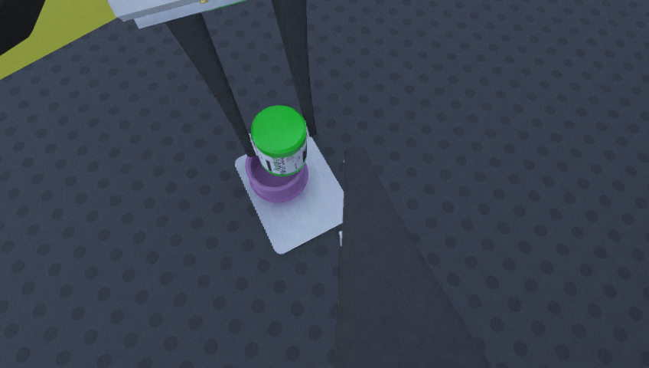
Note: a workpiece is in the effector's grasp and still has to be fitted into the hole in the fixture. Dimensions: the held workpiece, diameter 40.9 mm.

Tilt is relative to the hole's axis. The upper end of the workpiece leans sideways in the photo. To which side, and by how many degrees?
Right, 2°
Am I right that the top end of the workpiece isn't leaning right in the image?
No
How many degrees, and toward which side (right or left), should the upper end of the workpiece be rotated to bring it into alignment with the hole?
2° to the left
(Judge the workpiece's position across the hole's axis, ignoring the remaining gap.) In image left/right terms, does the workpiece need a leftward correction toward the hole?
Yes
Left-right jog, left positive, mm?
9 mm
